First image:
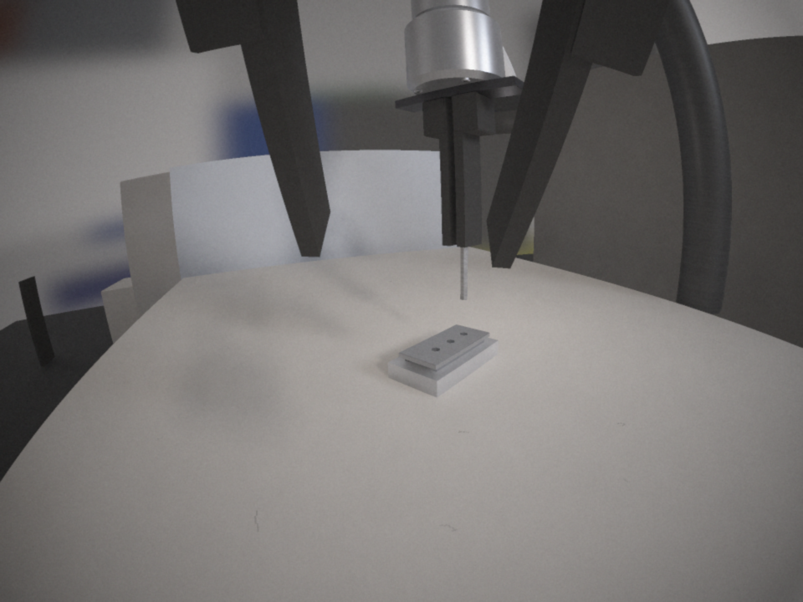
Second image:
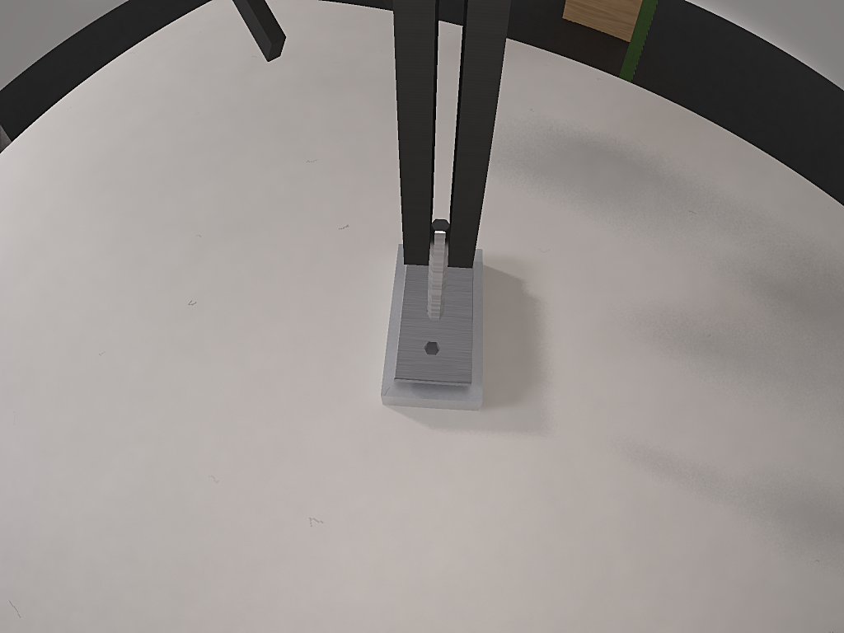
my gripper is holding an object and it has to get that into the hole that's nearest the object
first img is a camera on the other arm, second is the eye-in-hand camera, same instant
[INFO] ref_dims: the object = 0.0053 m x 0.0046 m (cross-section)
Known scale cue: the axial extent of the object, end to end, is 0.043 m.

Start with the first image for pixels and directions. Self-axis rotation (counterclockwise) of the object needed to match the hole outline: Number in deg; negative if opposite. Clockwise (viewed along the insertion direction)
0
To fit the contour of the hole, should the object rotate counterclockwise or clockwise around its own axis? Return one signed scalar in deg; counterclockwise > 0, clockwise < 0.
0
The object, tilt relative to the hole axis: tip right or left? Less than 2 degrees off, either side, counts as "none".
none
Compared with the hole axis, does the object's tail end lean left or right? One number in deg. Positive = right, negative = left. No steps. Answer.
0
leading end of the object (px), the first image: [463, 299]
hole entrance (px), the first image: [463, 333]
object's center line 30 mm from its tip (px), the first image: [464, 254]
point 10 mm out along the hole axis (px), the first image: [464, 320]
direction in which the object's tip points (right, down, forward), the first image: [0.04, 0.96, 0.29]
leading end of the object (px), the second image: [435, 314]
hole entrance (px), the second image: [432, 348]
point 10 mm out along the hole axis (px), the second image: [432, 336]
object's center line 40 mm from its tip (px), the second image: [440, 234]
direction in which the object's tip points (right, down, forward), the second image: [0.00, 0.50, 0.87]
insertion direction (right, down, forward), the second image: [-0.01, 0.49, 0.87]
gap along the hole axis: 24.6 mm
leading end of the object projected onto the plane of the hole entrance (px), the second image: [433, 347]
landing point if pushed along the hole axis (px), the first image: [463, 334]
